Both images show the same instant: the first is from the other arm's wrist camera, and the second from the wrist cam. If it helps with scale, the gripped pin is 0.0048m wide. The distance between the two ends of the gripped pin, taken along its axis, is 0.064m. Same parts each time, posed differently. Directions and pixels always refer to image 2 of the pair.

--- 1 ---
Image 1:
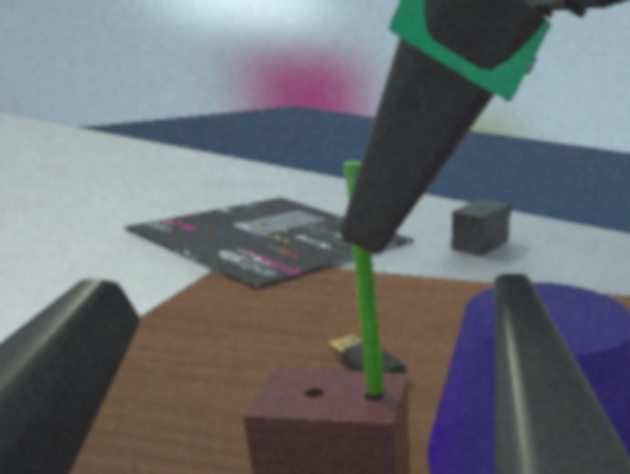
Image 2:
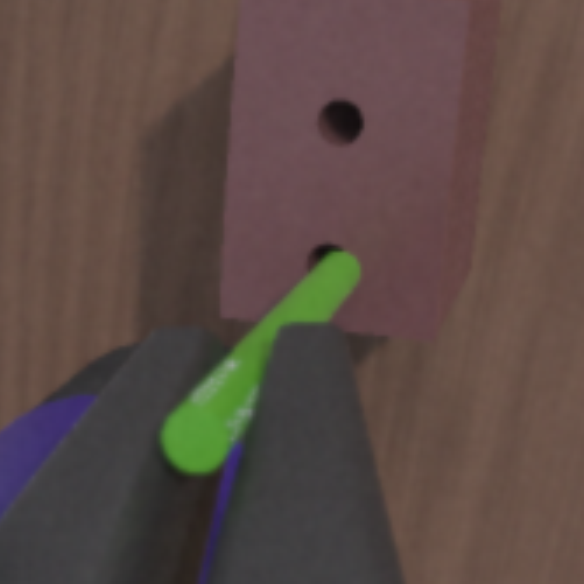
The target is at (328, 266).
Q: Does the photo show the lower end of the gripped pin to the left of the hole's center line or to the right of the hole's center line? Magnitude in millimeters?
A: Right, 2 mm

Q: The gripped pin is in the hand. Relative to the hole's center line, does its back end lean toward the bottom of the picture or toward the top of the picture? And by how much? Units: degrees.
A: Up, 3°

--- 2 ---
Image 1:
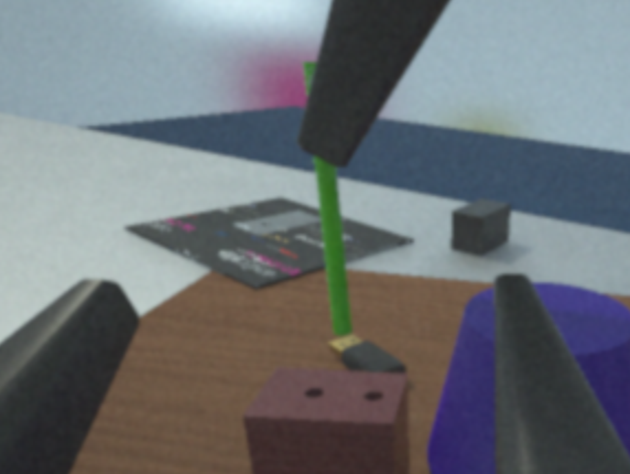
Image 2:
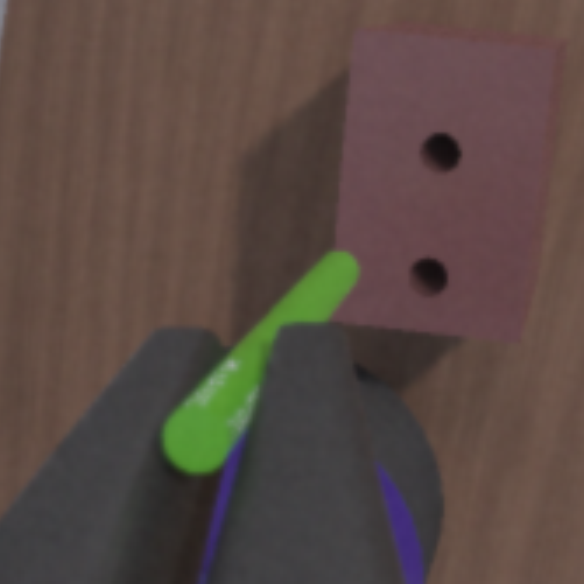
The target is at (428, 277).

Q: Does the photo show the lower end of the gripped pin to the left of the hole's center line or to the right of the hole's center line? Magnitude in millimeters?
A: Left, 7 mm

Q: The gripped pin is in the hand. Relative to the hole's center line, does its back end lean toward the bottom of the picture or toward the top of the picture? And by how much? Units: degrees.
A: Up, 2°

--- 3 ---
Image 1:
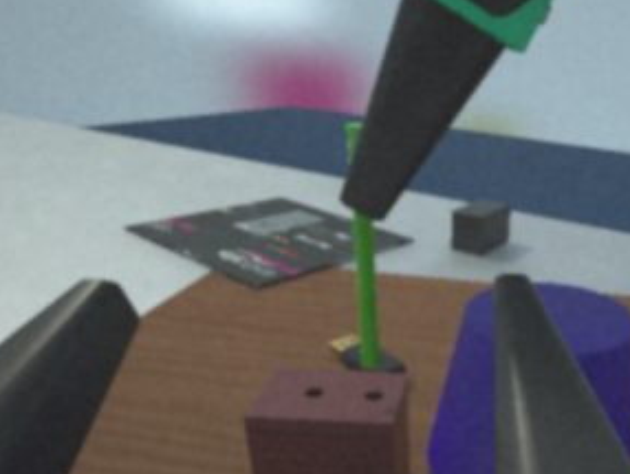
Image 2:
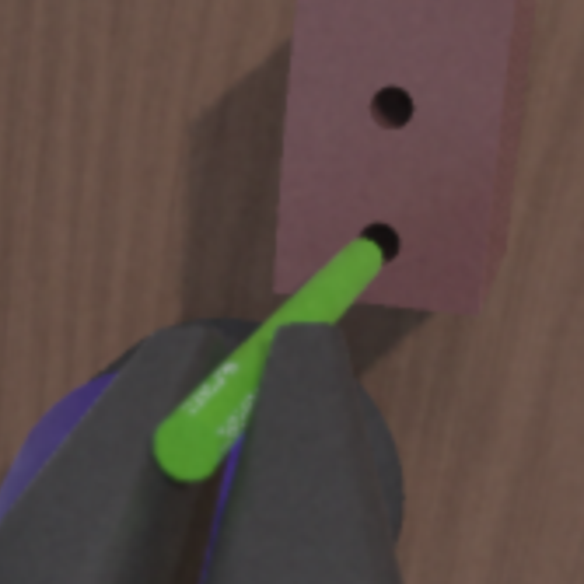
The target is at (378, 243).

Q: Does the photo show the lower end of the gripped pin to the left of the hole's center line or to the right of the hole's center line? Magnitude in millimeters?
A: 0 mm

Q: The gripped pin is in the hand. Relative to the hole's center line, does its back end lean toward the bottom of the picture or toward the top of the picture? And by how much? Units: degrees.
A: 0°

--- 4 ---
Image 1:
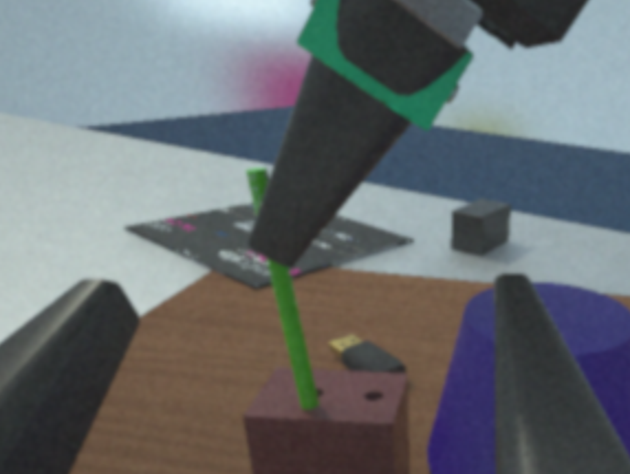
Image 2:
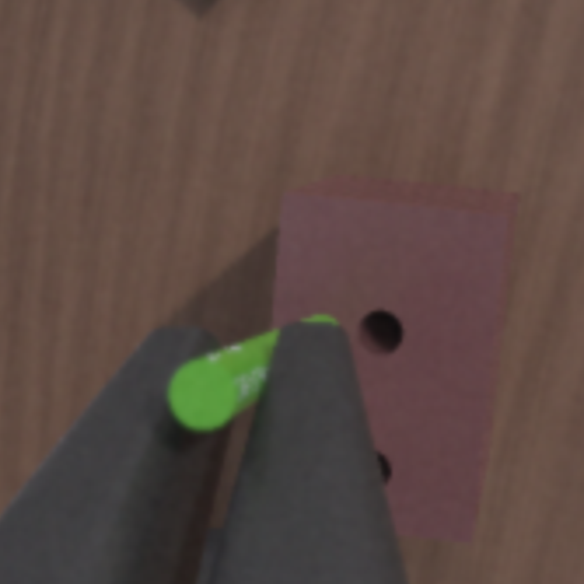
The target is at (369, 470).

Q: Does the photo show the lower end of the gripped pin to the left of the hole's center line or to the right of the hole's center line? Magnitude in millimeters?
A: Left, 5 mm

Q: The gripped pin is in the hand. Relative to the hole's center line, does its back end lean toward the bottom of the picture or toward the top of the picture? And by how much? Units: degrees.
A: Up, 7°
